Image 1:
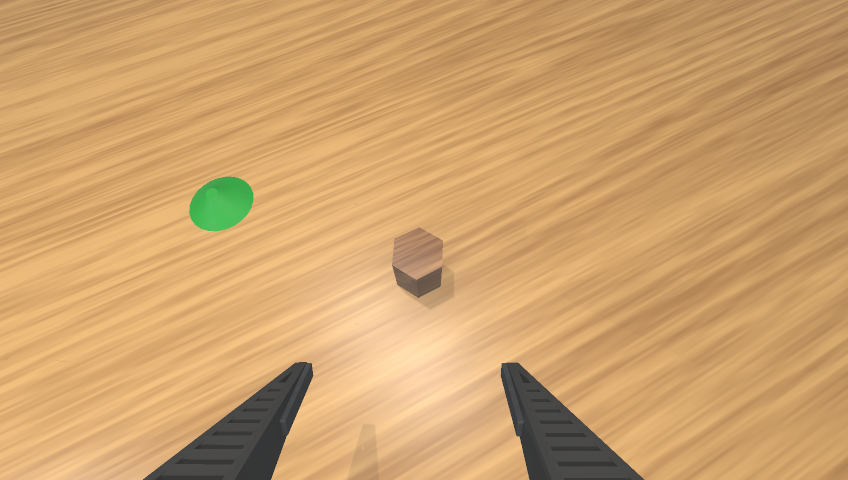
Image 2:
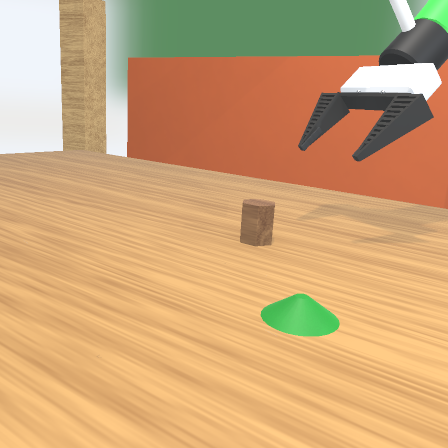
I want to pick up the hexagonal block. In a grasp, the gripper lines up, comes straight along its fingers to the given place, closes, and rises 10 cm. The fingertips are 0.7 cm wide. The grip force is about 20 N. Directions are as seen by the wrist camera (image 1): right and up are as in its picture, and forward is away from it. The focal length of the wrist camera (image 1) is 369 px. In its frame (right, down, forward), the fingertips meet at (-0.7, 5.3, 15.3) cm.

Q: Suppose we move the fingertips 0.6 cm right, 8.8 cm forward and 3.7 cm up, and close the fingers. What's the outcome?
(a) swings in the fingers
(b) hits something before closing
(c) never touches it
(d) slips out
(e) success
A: e

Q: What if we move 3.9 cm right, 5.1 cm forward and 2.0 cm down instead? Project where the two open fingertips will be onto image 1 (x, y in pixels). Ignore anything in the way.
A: (411, 372) and (552, 372)

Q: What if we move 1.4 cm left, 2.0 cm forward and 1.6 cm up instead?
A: (297, 319) and (463, 319)

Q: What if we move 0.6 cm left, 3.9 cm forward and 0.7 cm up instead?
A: (324, 329) and (474, 329)

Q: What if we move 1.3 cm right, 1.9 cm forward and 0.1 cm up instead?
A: (352, 353) and (520, 353)
